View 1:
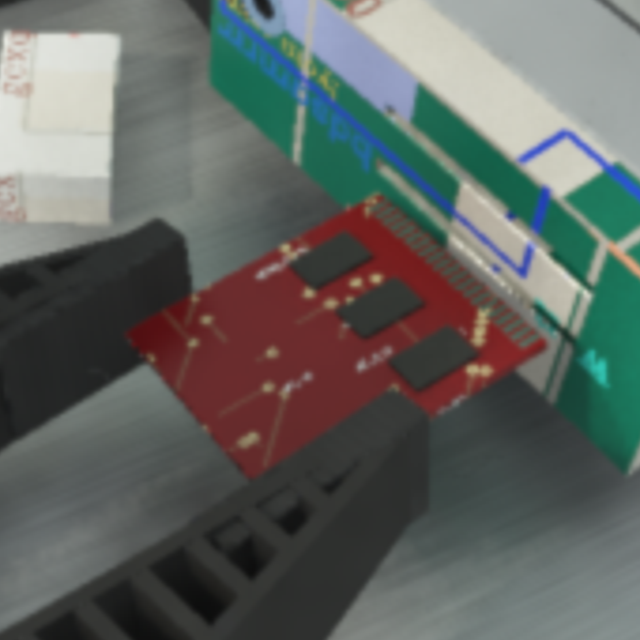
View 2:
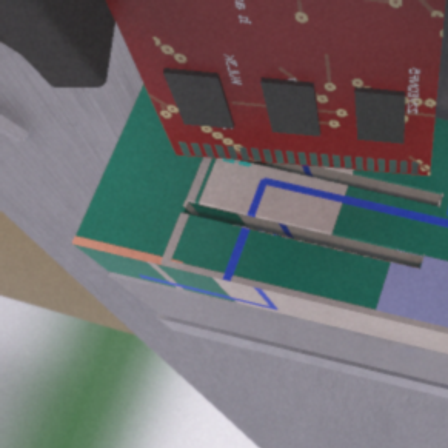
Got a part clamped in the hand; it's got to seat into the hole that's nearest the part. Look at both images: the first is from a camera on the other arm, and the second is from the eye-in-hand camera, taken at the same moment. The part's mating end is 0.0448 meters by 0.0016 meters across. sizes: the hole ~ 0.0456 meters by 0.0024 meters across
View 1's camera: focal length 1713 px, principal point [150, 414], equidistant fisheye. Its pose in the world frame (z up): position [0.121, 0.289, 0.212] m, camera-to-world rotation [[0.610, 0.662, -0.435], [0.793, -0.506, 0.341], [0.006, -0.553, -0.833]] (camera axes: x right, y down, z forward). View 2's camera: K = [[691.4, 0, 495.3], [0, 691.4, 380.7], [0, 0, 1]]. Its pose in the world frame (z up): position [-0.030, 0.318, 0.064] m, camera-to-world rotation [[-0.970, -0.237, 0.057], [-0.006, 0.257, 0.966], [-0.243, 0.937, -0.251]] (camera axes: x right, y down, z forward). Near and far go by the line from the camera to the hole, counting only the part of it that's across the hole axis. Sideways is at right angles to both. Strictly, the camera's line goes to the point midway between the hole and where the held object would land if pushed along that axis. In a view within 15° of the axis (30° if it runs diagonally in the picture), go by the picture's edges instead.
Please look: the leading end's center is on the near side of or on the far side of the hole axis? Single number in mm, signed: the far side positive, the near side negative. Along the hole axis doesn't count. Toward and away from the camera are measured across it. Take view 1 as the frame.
-2
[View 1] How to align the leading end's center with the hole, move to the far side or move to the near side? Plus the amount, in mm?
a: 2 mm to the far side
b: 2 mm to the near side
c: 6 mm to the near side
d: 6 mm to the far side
a
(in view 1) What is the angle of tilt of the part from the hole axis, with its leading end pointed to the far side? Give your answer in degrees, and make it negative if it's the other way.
-8
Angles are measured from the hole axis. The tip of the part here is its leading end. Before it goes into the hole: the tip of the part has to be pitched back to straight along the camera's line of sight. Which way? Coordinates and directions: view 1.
Away from the lens
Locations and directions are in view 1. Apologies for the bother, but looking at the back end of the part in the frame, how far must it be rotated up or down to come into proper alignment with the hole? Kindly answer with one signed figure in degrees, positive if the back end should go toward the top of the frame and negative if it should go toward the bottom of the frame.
-3°
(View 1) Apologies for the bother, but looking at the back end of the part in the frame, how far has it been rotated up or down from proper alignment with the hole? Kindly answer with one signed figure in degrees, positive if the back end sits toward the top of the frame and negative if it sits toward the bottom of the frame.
+3°
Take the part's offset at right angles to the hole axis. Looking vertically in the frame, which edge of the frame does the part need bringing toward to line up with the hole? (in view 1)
The top edge
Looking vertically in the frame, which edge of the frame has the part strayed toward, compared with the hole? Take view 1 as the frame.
The bottom edge
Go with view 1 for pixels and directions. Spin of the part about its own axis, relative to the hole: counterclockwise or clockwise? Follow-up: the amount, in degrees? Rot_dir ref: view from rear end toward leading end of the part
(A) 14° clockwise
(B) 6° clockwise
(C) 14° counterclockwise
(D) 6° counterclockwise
C
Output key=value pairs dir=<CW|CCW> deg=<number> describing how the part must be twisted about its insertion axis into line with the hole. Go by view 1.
dir=CW deg=14
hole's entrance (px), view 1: [473, 250]
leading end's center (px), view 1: [460, 266]
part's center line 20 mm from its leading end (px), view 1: [356, 325]
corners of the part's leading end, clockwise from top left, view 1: [380, 193], [547, 339], [547, 347], [381, 200]
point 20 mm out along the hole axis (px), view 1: [381, 310]
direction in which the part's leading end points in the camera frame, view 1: [0.85, -0.48, 0.20]
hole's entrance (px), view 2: [323, 172]
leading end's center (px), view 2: [306, 162]
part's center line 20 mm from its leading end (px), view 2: [292, 82]
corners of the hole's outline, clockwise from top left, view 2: [211, 141], [441, 194], [438, 205], [207, 152]
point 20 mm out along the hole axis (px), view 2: [294, 104]
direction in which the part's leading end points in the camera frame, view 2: [-0.14, 0.33, 0.93]
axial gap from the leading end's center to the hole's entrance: 5 mm
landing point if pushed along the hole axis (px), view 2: [312, 176]
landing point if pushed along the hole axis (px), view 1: [481, 252]
